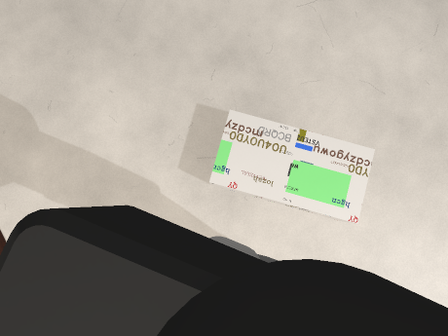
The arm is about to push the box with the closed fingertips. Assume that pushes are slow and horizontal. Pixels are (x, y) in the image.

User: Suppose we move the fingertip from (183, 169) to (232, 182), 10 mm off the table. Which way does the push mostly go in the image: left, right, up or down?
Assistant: right

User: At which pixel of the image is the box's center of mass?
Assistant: (287, 167)

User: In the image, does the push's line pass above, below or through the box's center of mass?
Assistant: Below it

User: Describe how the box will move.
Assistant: It slides, and turns counterclockwise by about 10° (seen from above).
